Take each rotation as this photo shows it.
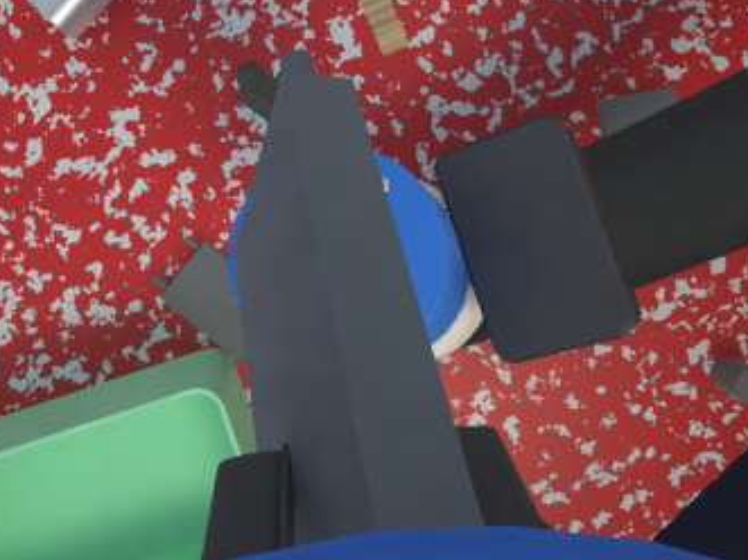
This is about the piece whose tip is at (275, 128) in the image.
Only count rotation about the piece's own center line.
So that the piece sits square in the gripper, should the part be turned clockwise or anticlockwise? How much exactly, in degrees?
19 degrees anticlockwise
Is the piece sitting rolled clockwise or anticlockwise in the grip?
clockwise
